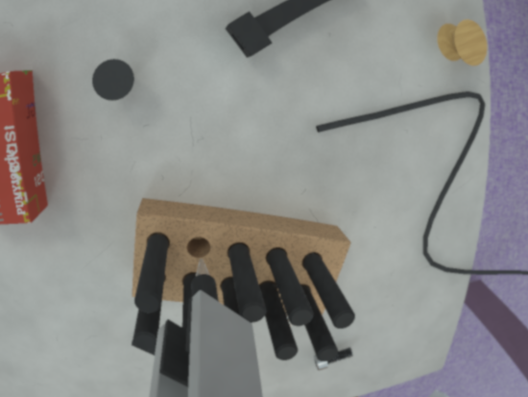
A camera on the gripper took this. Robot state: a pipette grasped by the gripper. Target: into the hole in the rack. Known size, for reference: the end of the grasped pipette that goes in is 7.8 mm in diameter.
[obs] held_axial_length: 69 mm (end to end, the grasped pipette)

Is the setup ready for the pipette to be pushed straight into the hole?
Yes. It's lined up and straight, so slide it straight in.
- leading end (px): (201, 259)
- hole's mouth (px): (198, 247)
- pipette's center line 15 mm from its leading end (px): (202, 276)
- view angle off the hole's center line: 28.1 deg
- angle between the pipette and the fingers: 5.0 deg
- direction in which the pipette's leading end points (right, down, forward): [-0.05, -0.49, 0.87]
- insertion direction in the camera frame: [-0.04, -0.51, 0.86]
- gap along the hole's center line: 10.5 mm
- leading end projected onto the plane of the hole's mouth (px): (200, 249)
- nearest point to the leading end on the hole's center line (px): (199, 258)
